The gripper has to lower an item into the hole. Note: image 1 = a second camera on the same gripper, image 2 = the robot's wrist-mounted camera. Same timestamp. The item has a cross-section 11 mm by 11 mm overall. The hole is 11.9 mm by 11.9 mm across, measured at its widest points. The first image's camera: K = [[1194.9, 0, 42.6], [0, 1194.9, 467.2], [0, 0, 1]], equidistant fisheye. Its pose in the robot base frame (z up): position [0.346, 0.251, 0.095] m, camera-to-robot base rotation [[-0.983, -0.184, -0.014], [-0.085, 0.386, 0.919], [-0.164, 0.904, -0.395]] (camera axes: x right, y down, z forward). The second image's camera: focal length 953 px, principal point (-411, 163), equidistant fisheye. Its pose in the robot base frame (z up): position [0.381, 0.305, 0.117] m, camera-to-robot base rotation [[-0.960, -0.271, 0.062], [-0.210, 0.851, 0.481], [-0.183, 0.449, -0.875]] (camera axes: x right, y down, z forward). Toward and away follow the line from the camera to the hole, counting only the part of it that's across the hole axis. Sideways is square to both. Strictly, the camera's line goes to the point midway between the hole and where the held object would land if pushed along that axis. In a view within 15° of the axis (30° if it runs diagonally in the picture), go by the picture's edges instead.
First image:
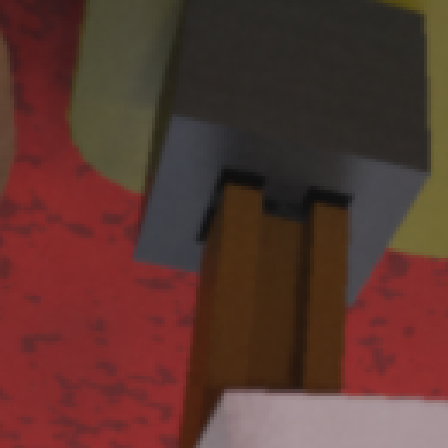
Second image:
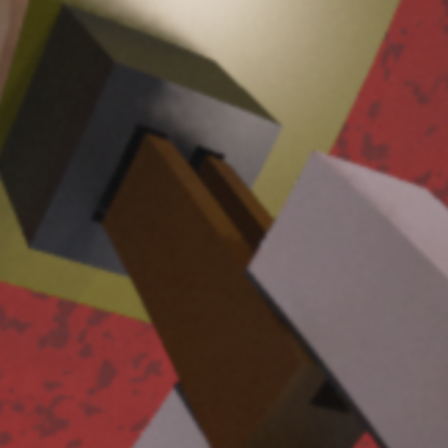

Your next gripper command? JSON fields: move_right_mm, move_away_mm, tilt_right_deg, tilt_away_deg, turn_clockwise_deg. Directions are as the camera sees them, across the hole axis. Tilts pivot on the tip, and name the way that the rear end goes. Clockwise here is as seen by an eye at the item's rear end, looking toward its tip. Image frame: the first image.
{"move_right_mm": -0.2, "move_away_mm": 0.1, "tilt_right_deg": 0, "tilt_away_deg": 0, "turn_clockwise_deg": 0}
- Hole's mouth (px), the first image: (271, 219)
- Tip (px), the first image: (273, 232)
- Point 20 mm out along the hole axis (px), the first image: (254, 415)
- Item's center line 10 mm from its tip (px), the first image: (265, 327)
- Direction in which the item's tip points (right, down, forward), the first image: [0.16, -0.90, 0.39]
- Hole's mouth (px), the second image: (159, 187)
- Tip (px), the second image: (166, 194)
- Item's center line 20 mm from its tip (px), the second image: (236, 303)
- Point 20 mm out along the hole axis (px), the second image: (228, 294)
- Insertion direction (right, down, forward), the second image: [0.18, -0.45, 0.87]
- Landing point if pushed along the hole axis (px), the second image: (161, 186)
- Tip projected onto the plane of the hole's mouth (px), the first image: (274, 218)
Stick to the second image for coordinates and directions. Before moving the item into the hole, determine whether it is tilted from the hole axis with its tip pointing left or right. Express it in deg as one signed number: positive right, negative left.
0
